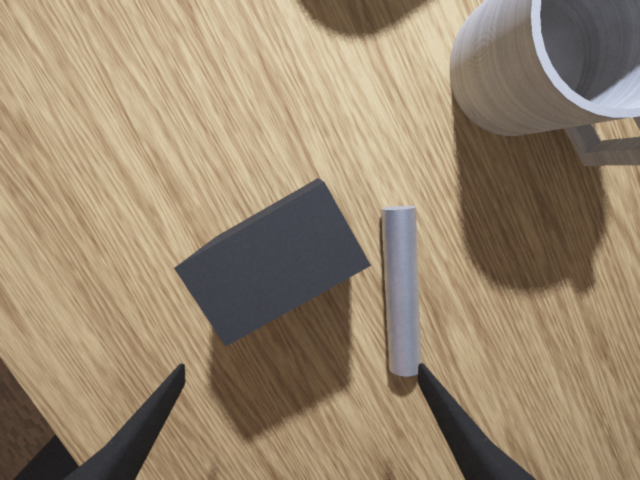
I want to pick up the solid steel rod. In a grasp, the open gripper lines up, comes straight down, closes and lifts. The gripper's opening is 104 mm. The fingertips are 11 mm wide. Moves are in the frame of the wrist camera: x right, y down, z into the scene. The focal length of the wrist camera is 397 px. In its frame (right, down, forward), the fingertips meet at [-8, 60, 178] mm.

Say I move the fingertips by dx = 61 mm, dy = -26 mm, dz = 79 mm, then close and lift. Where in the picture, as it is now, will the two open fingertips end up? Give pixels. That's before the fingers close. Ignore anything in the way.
[322, 291] and [482, 291]

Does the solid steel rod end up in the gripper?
Yes.

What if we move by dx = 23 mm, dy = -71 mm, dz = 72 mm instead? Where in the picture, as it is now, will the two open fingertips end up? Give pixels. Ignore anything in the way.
[261, 220] and [426, 222]

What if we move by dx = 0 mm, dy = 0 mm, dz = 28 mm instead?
[204, 354] and [404, 354]
